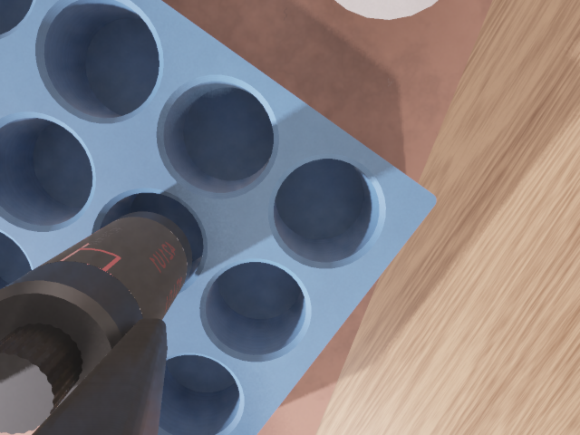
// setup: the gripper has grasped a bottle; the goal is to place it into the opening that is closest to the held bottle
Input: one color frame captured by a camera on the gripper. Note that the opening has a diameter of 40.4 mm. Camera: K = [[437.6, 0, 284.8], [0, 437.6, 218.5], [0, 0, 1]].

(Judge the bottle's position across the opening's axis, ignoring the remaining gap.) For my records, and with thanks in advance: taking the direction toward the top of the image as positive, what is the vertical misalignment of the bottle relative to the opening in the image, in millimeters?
-3 mm
